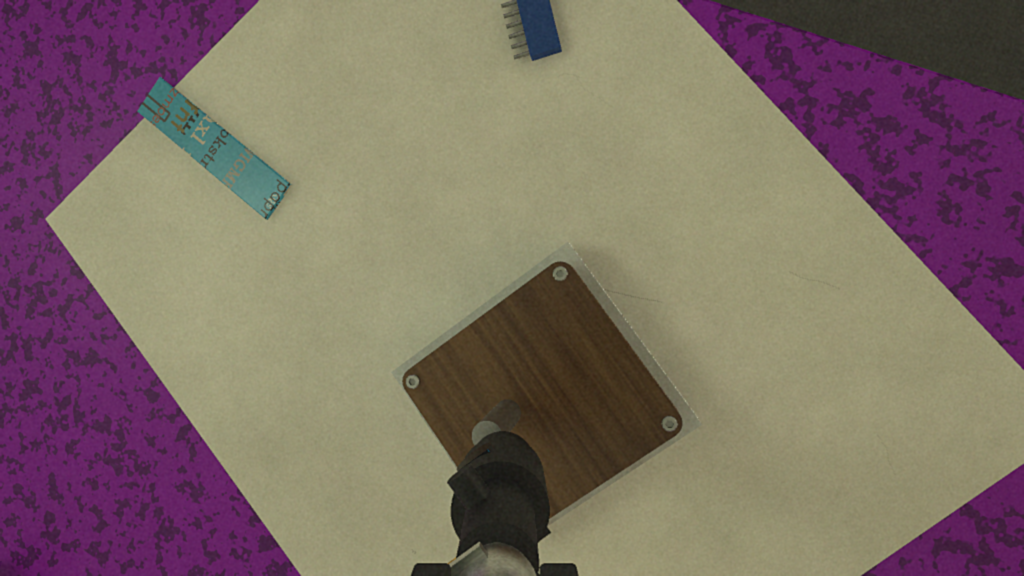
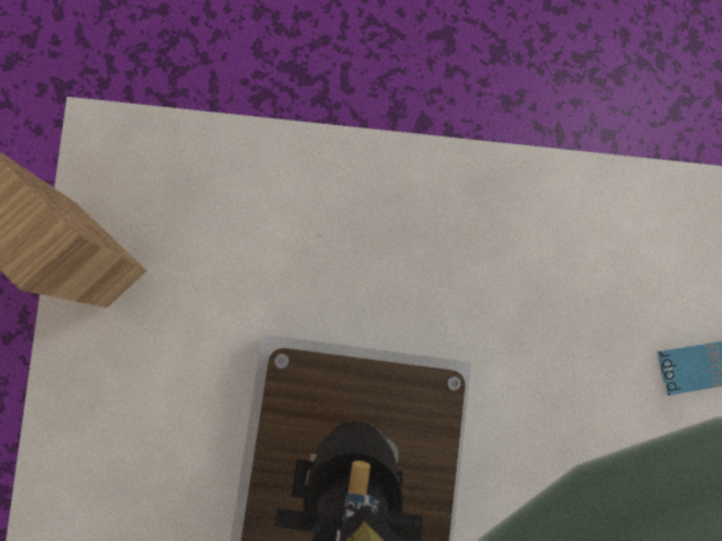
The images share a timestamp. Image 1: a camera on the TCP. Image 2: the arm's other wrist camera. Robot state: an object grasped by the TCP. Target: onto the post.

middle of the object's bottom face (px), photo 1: (502, 462)
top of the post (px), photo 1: (487, 436)
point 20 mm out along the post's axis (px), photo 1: (473, 452)
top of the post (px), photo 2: (382, 455)
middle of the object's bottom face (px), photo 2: (354, 452)
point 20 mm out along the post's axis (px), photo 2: (392, 467)
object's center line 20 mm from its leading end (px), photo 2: (354, 473)
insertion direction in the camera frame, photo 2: [-0.12, 0.13, 0.98]
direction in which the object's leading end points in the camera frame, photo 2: [0.00, 0.00, 1.00]
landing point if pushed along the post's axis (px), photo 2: (354, 451)
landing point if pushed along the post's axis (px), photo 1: (503, 461)
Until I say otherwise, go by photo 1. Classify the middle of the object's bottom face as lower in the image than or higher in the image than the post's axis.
lower
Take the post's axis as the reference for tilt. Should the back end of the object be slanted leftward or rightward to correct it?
It should be slanted leftward.
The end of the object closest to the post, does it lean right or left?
It leans left.
